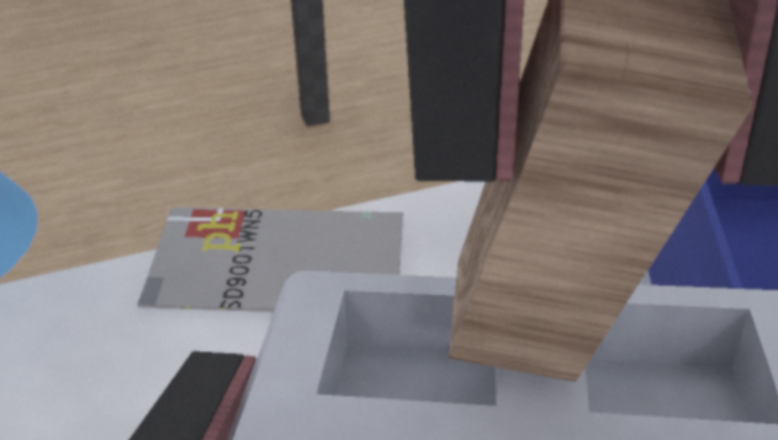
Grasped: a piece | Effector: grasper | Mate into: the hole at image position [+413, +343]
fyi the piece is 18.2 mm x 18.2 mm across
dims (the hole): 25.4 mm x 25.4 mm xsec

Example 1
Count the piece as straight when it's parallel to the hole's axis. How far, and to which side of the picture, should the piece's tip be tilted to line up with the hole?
12° to the right
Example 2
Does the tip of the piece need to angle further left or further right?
Further right
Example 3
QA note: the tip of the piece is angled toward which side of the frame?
Left
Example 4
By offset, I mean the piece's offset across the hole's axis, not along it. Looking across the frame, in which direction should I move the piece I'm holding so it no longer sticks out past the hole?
To the left.
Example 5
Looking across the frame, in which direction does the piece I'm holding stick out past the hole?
To the right.
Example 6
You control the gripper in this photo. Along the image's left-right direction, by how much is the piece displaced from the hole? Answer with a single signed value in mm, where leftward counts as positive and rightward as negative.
-14.7 mm
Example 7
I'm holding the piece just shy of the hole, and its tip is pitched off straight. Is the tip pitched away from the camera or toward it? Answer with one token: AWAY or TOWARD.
AWAY
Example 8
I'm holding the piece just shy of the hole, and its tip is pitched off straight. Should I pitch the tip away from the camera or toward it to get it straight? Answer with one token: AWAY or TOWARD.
TOWARD
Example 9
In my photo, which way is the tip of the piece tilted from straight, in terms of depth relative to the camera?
Away from the camera
